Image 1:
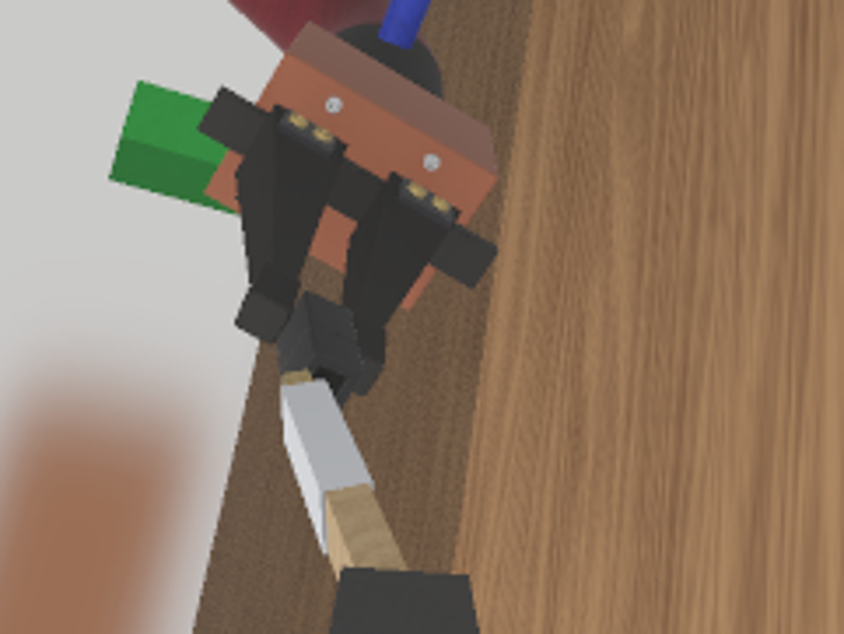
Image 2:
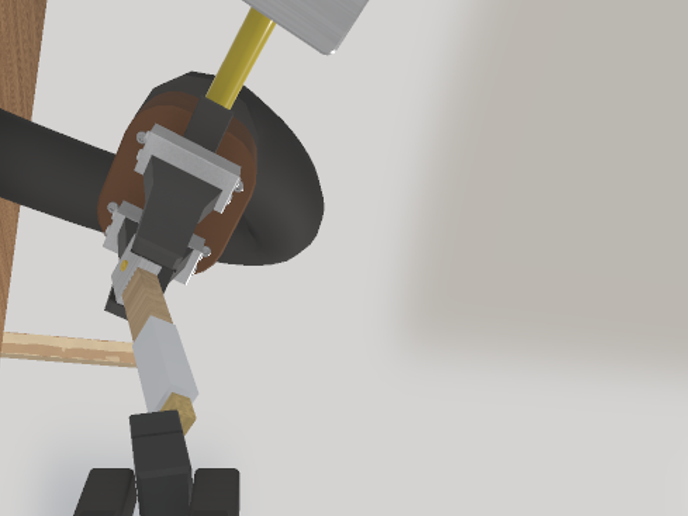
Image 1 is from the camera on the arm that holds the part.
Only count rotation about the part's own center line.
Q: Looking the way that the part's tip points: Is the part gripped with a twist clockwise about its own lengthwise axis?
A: No
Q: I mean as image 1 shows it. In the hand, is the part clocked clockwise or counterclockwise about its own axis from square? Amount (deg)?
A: Counterclockwise, 6°
